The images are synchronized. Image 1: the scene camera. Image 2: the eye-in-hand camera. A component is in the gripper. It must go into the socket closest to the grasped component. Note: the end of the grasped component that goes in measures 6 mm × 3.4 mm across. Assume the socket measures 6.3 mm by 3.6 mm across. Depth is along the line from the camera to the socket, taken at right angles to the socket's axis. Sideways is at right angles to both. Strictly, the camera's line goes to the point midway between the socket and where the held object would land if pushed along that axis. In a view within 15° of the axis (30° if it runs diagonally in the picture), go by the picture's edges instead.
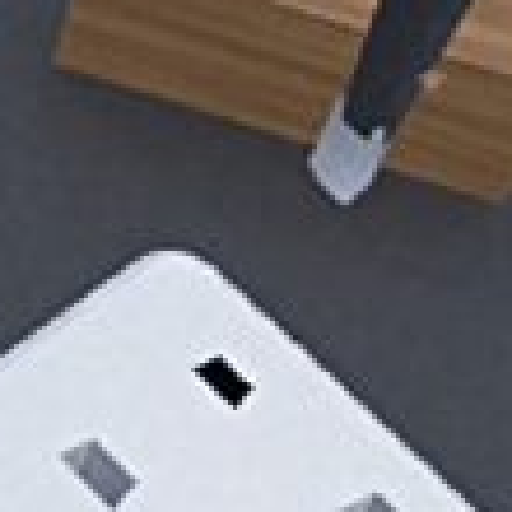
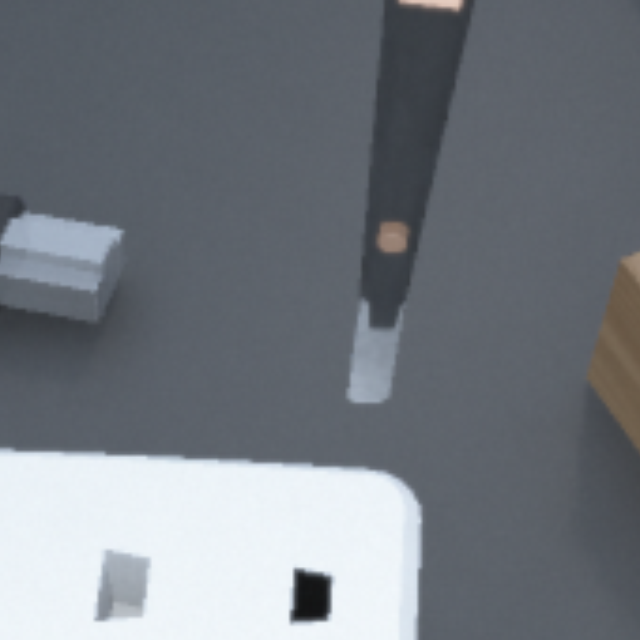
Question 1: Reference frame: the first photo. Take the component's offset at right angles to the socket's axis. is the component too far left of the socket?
no
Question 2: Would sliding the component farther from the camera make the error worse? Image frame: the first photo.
Yes
